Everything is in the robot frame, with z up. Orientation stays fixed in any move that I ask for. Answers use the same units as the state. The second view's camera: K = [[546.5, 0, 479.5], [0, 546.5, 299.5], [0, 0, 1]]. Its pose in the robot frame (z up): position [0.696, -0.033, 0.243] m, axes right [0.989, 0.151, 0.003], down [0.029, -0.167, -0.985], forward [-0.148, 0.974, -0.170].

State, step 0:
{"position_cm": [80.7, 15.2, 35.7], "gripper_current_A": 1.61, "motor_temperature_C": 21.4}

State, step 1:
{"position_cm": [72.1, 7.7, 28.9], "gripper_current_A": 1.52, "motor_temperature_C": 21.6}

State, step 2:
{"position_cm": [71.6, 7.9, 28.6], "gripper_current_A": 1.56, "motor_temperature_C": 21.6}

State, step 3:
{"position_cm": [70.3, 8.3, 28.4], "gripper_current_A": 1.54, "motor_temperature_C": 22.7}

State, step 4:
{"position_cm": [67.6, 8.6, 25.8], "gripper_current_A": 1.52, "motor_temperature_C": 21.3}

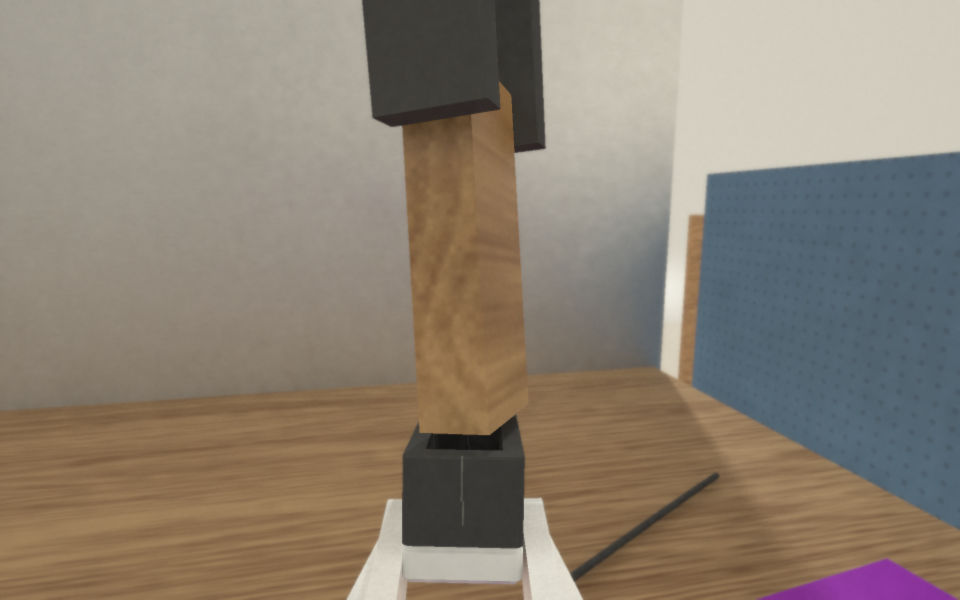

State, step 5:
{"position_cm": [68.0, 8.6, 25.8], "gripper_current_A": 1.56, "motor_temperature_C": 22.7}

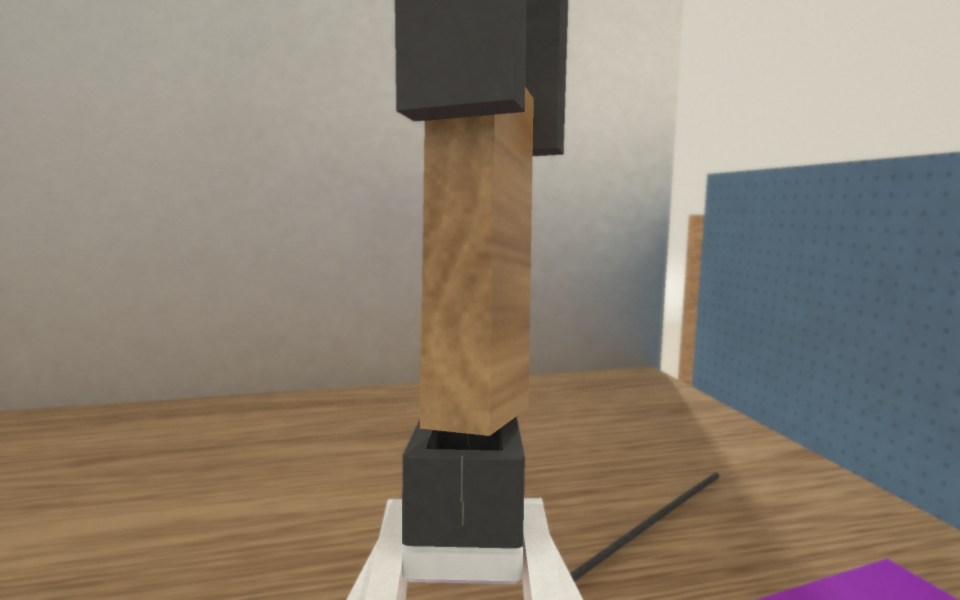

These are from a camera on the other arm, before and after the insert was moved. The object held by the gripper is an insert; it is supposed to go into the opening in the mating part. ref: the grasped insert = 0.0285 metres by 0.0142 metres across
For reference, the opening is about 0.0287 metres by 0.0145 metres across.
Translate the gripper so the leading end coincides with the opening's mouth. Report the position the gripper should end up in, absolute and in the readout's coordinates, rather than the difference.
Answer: [67.8, 8.5, 25.6]
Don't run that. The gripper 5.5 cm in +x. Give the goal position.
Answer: [73.5, 8.6, 25.8]
